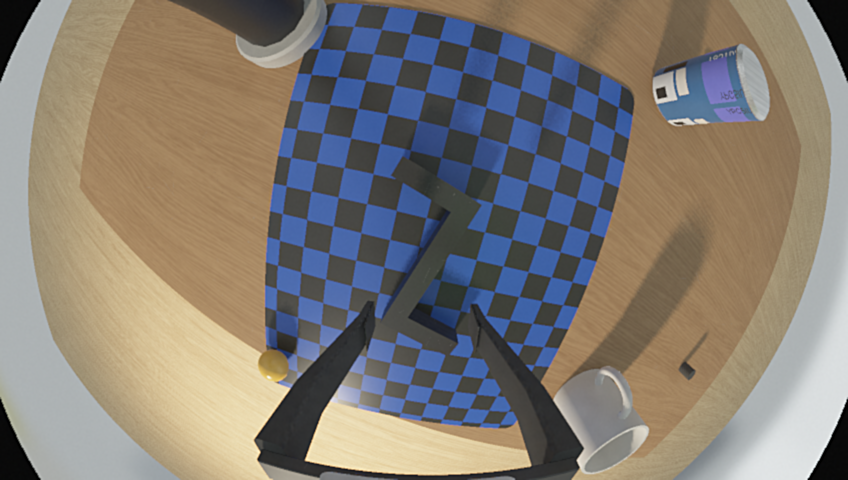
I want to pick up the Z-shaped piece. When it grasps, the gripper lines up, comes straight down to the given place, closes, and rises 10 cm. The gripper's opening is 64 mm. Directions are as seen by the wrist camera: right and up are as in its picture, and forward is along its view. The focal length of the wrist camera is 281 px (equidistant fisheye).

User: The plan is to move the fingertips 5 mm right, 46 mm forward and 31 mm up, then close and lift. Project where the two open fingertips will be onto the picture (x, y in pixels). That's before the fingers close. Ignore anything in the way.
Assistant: (389, 262) and (466, 264)

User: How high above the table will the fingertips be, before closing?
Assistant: 11 mm

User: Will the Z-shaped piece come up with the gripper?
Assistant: Yes

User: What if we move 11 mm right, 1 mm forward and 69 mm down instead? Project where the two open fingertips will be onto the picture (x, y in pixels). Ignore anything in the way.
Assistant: (393, 399) and (478, 400)

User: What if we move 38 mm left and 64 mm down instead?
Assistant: (330, 389) and (414, 396)

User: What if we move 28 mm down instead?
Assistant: (376, 351) and (467, 353)

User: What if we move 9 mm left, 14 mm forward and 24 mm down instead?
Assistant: (368, 338) and (453, 341)

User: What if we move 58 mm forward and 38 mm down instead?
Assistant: (387, 336) and (457, 338)

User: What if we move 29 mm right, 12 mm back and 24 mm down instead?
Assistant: (417, 353) and (512, 351)

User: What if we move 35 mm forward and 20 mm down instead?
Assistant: (383, 326) and (461, 328)

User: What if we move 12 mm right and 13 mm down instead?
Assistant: (392, 331) and (484, 332)
